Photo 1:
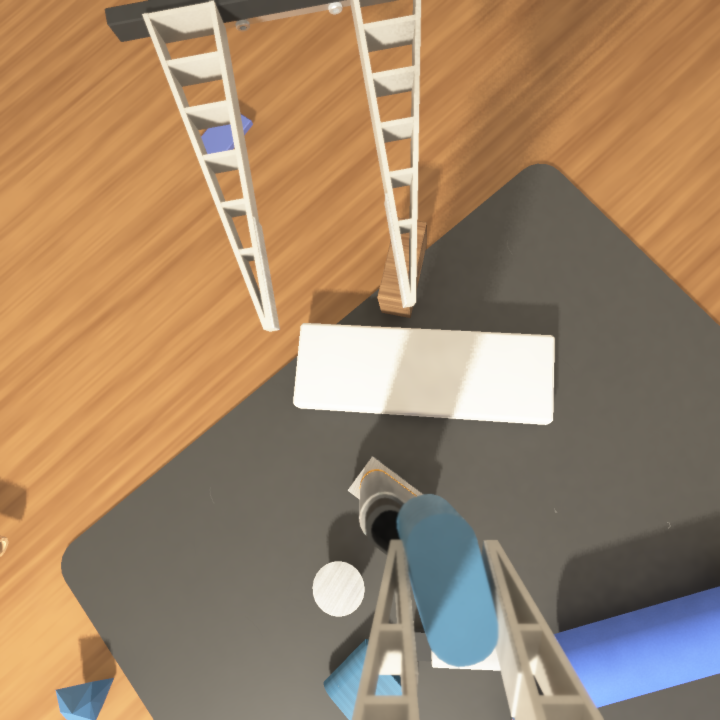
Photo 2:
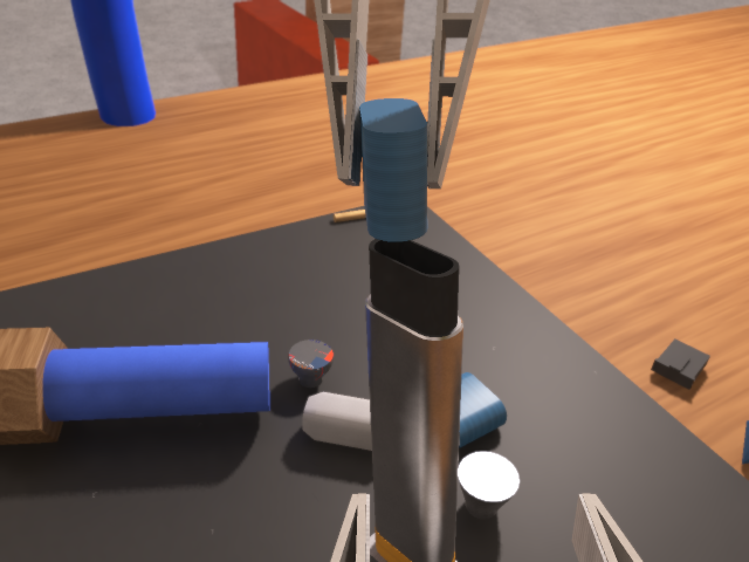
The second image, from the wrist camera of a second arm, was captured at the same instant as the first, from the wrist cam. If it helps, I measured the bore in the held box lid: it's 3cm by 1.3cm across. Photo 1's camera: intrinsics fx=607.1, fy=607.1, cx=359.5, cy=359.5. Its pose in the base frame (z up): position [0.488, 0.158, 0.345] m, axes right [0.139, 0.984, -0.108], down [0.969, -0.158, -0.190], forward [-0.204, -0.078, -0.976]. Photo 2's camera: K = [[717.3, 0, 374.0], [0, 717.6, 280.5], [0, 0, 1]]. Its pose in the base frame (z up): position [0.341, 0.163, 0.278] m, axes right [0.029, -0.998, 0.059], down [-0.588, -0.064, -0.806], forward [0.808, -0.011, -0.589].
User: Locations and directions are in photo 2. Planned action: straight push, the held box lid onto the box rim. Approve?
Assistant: Not yet. Swing the held box lid's back end 3 deg toward the camera, pivoting on its leading end. Roll it 40 deg counterclockwise, as seen from its back end. Shift the held box lid 5 mm right and 1 mm toward the camera. Then slide it straight on.

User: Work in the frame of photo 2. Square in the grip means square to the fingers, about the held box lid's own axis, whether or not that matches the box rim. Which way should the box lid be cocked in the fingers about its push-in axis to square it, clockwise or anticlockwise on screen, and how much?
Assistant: clockwise, 14°

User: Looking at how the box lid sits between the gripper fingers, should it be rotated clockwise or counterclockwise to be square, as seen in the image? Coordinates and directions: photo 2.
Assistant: Clockwise
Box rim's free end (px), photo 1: (412, 546)
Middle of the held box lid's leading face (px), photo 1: (435, 556)
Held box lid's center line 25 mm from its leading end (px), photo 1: (450, 585)
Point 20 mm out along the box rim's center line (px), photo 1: (419, 562)
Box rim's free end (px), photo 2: (412, 255)
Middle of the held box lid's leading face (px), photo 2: (394, 216)
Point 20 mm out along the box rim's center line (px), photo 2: (412, 188)
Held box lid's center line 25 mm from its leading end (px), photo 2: (392, 126)
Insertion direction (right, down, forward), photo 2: [0.03, 0.86, 0.51]
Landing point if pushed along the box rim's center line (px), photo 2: (395, 253)
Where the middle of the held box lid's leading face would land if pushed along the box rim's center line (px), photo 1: (430, 548)
